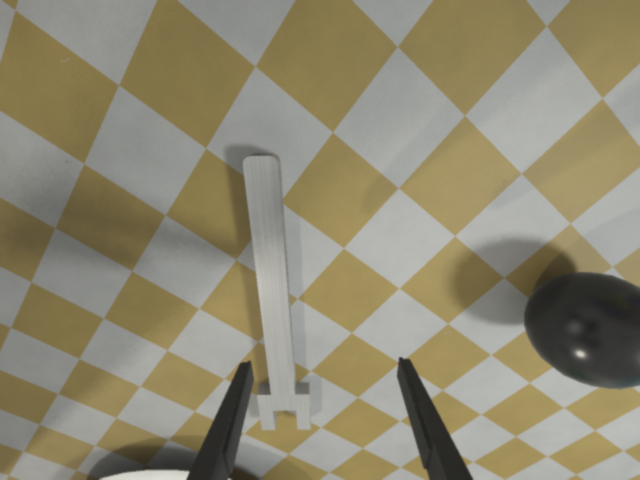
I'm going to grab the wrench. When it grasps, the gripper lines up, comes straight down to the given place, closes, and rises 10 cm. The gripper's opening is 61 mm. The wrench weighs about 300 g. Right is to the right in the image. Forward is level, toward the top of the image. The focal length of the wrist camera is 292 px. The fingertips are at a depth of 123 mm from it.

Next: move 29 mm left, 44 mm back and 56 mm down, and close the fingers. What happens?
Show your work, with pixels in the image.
Open fingertips: (233, 348) and (325, 346)
Their height above the table: 6 mm
Way in: clear.
The fingers overlap it by 4 mm from their tips.
Width at the pads: 16 mm
Once gripped, the pads press on it head-on.
Weight: about 300 g
Center of mass: (278, 331), 13 mm horizontally from the middle of where it's gripped
The pads can hold that.
Answer: It's held firmly, and lifts cleanly.

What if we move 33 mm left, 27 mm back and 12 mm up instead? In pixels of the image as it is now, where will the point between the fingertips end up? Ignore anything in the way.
(246, 439)

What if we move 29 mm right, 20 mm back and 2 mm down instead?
(387, 395)
